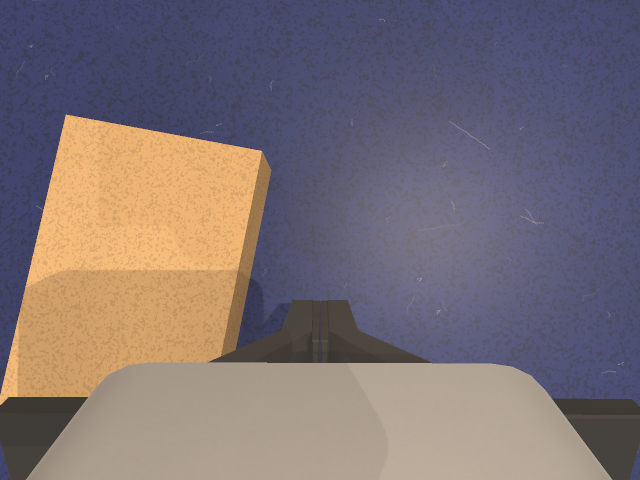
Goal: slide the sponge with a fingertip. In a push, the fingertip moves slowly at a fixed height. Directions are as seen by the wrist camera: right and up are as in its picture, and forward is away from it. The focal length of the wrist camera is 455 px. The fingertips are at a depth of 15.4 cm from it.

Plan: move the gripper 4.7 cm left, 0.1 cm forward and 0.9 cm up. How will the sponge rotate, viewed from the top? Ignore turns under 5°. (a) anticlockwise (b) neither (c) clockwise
b

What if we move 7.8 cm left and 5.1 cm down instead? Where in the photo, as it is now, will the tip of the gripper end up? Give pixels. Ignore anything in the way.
(90, 466)
